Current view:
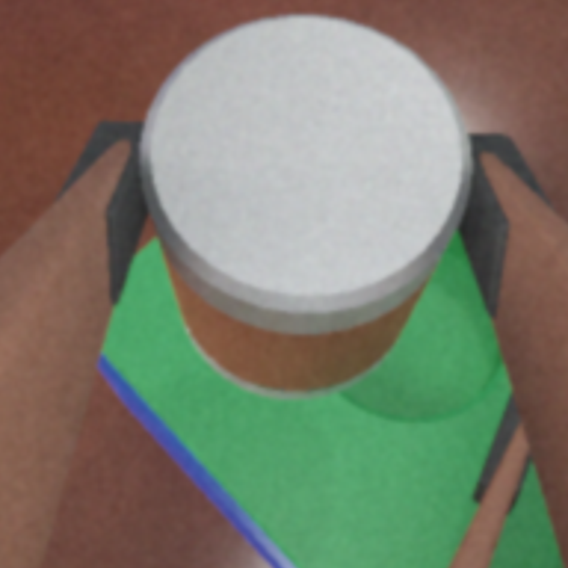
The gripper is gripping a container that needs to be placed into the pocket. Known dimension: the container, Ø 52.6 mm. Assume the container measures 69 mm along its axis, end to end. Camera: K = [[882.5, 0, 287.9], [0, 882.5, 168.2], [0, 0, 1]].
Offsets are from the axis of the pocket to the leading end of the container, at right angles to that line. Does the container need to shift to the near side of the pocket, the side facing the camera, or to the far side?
far

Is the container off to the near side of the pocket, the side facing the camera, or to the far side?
near
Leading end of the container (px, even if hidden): (294, 284)
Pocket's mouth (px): (409, 310)
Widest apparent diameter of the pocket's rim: 210 px
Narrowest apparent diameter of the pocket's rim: 195 px
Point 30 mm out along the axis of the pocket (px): (427, 274)
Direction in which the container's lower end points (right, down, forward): [-0.02, 0.43, 0.90]
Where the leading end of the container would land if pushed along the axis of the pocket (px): (289, 331)
